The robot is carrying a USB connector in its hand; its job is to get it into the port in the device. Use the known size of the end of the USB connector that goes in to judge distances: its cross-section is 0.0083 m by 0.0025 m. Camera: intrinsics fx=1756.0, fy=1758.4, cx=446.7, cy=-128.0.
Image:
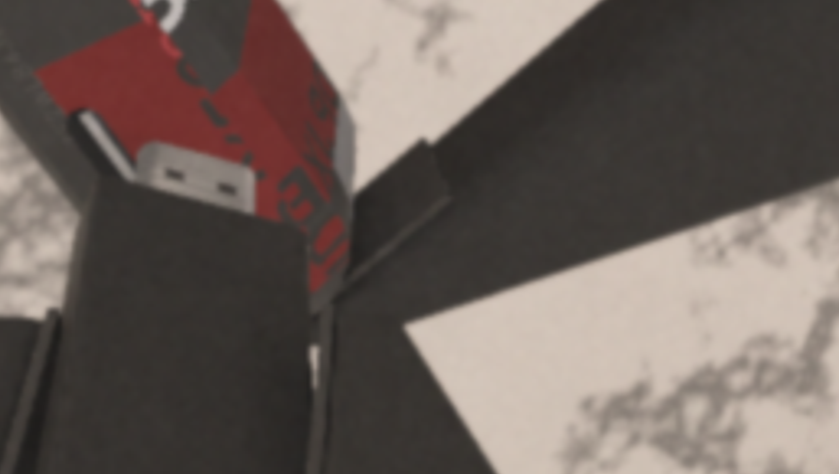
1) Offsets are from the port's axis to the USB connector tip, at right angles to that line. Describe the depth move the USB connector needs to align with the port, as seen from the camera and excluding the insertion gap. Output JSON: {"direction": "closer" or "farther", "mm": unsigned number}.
{"direction": "farther", "mm": 4.2}
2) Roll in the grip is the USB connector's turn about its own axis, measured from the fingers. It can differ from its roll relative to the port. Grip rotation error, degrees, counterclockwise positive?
-23°
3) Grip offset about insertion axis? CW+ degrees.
+23°
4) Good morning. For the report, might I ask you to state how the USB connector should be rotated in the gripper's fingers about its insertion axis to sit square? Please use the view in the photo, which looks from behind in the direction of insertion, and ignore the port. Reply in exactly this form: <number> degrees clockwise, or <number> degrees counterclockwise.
23 degrees counterclockwise
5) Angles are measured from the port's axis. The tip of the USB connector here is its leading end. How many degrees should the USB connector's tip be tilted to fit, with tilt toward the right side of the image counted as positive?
5°
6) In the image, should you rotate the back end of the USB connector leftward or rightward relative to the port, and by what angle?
Leftward, 5°
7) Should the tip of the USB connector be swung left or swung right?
It should be swung right.
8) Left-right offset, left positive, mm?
-6.2 mm
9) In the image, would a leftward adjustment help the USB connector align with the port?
Yes
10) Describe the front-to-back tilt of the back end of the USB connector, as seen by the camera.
Leaning toward the camera
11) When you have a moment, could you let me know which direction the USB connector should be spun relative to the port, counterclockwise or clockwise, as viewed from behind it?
Clockwise
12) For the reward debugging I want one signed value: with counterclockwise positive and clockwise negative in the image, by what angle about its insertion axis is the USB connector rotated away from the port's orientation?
40°
